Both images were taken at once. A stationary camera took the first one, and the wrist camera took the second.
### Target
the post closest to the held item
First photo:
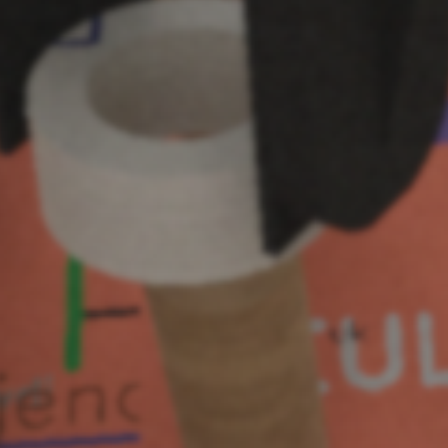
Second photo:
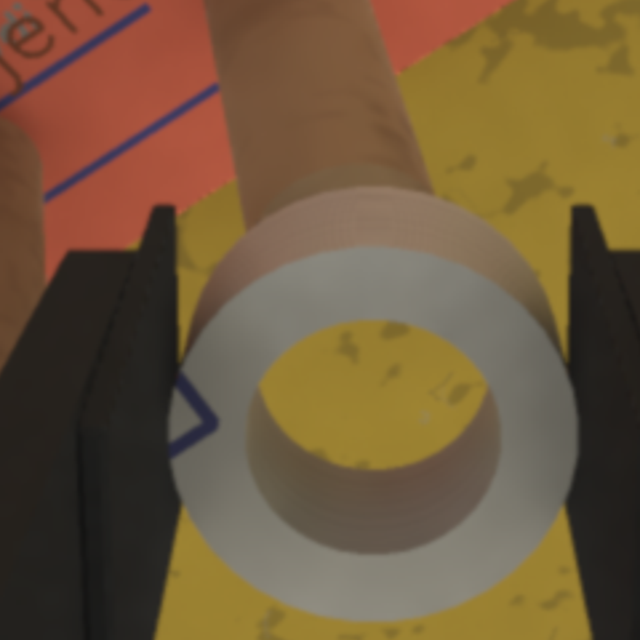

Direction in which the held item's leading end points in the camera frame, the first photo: [0.00, 0.82, 0.57]
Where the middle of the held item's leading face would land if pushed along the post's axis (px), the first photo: (205, 245)
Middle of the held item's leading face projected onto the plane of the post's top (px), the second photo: (351, 276)
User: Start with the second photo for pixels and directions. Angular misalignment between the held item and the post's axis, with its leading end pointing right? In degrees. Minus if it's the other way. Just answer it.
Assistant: 6
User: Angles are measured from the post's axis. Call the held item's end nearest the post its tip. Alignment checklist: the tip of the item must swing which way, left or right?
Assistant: left
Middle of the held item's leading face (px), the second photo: (373, 362)
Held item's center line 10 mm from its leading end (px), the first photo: (185, 102)
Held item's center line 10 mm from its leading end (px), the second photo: (373, 424)
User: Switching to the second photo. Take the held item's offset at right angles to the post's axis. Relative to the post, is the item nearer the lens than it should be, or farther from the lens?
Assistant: Farther
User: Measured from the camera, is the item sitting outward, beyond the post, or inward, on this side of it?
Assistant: Outward
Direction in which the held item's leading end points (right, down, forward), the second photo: [0.00, -0.23, 0.97]
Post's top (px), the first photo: (215, 232)
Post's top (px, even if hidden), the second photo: (352, 259)
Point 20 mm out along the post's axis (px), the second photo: (398, 440)
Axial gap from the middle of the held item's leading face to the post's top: 10.1 mm
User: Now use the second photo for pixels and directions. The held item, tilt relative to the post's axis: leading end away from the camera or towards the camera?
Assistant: Away
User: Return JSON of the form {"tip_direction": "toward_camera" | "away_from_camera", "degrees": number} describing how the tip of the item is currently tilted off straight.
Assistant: {"tip_direction": "away_from_camera", "degrees": 19}
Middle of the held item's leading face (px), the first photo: (194, 189)
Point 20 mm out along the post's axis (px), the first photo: (193, 118)
